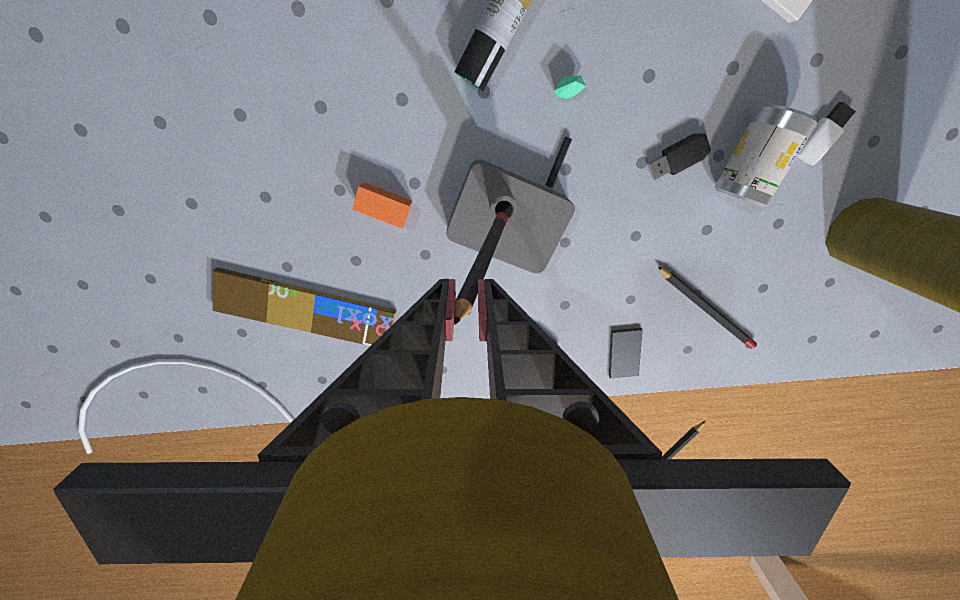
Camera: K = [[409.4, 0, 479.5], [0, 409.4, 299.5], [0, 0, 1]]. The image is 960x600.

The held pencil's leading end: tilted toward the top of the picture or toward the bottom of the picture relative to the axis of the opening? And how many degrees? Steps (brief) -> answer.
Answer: Leading end at [502, 217]
50 mm back along its center line: [488, 247]
If it were straight, that would be at [509, 244]
The difference has a component of 3.7 px toward the bottom of the picture
At about 2.03 px/mm, that's 3.7 / 2.03 = 1.8 mm
Its back end leans asin(1.8 / 50) = 2° that way, so its leading end points toward the top of the picture
=> up, 2°

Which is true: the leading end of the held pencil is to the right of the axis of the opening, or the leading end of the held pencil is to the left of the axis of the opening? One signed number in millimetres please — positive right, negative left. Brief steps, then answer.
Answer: Leading end at [502, 217], opening at [503, 209]
Gap along the axis ≈ 6.8 mm
Pushed straight in, it lands at [501, 214]
Its miss has a component of 2.6 px left
Scale that way ≈ 1.68 px/mm
Offset = 2.6 / 1.68 = 1.5 mm
=> -1.5

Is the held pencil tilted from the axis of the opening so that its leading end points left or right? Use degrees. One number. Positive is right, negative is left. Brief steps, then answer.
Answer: Leading end at [502, 217]
50 mm back along its center line: [488, 247]
If it were straight, that would be at [509, 244]
The difference has a component of 20.4 px left
At about 2.12 px/mm, that's 20.4 / 2.12 = 9.6 mm
Its back end leans asin(9.6 / 50) = 11° that way, so its leading end points right
=> 11

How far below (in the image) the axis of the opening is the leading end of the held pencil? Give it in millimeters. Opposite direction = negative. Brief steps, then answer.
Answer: Leading end at [502, 217], opening at [503, 209]
Gap along the axis ≈ 6.8 mm
Pushed straight in, it lands at [501, 214]
Its miss has a component of 5.4 px toward the bottom of the picture
Scale that way ≈ 1.68 px/mm
Offset = 5.4 / 1.68 = 3.2 mm
=> 3.2
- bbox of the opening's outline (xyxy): [495, 200, 512, 218]
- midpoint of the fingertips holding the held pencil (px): [466, 289]
